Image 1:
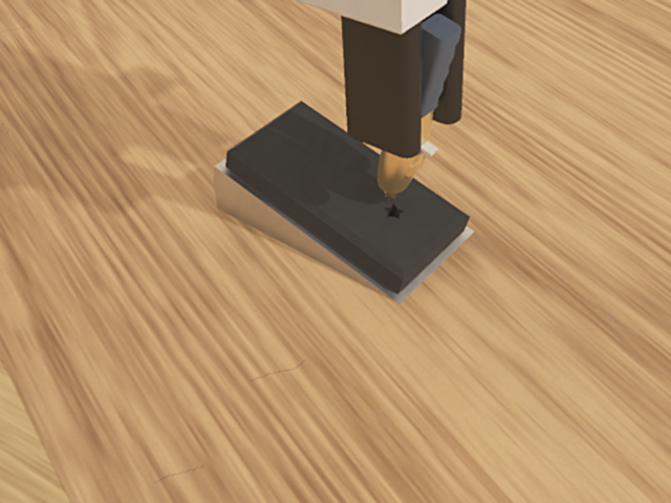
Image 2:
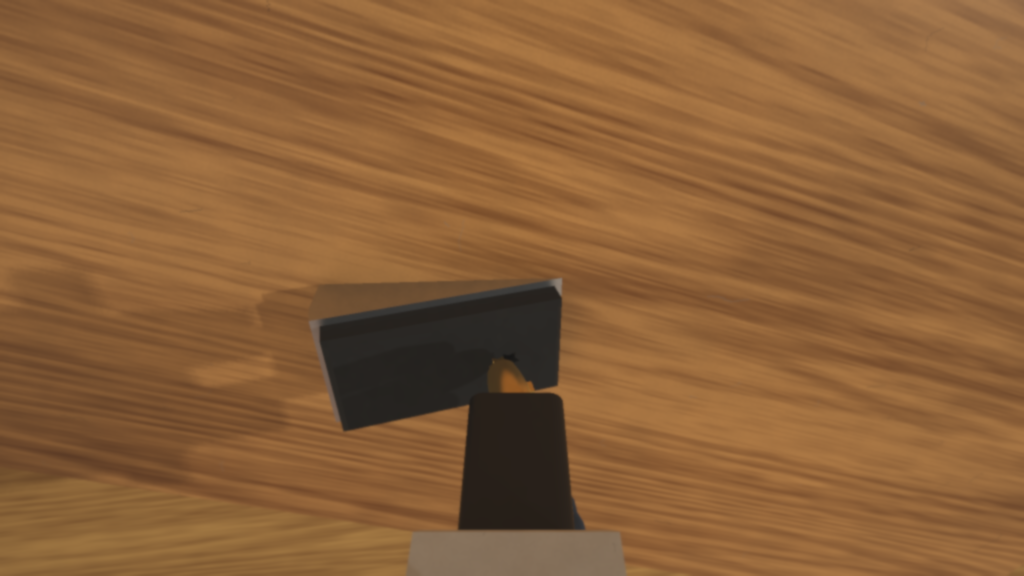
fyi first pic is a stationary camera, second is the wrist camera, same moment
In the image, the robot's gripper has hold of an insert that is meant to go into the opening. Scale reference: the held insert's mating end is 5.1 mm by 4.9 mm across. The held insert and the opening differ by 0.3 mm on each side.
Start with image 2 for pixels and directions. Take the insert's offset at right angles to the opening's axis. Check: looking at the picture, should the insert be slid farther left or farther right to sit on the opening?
Farther right
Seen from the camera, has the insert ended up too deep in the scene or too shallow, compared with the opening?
Too shallow
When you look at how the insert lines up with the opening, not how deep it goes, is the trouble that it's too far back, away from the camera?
No
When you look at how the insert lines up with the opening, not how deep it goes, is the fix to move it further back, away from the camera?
Yes
